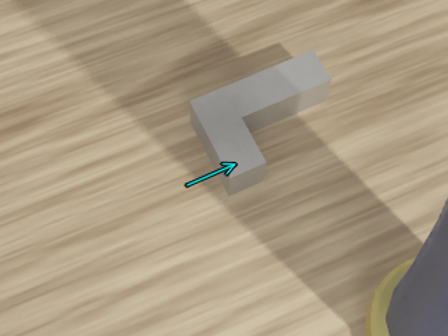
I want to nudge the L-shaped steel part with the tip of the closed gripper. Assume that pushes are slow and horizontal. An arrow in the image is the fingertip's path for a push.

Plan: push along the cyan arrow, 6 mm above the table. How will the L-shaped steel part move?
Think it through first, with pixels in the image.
The push goes from (186, 185) to (234, 164).
In the image, it goes mostly right.
The center of mass is at (253, 115). Projected to the push's height, it's at (252, 122).
The push's line passes below the center of mass.
Pushing right, below the center of mass, turns it counterclockwise.
Answer: It slides, and turns counterclockwise by about 20° (seen from above).
